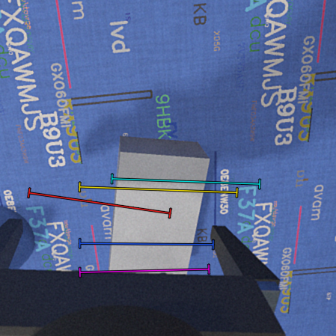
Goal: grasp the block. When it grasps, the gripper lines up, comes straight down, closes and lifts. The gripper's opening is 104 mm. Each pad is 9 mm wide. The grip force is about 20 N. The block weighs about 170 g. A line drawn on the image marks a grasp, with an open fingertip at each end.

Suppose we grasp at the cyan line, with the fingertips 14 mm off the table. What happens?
It's held firmly, and lifts cleanly.
